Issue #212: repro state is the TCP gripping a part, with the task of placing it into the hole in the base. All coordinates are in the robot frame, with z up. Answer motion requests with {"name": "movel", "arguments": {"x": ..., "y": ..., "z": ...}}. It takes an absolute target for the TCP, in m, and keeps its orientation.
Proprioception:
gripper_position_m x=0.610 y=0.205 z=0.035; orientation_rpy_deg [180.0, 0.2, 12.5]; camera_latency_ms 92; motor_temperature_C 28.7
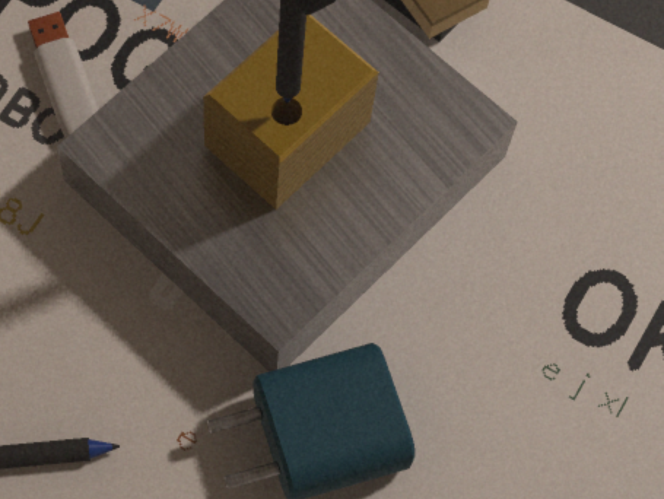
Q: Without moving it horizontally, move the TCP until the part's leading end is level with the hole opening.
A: {"name": "movel", "arguments": {"x": 0.610, "y": 0.205, "z": 0.030}}

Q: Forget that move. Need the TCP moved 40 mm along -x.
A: {"name": "movel", "arguments": {"x": 0.570, "y": 0.205, "z": 0.035}}
